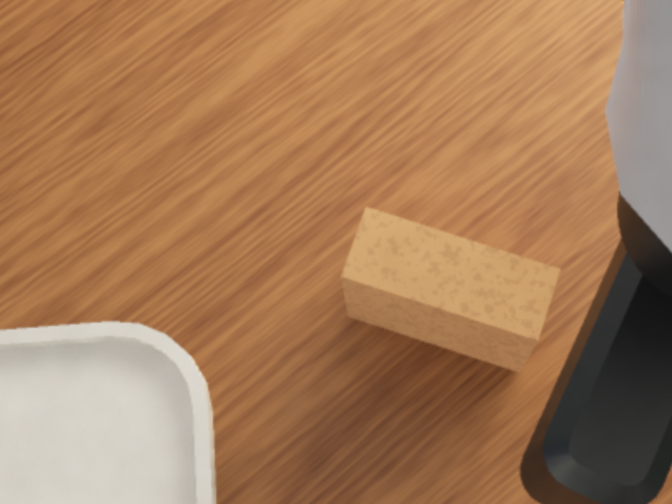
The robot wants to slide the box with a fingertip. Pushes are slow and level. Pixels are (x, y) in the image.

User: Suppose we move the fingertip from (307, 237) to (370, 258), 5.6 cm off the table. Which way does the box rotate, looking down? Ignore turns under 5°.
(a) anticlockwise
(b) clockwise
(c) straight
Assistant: c
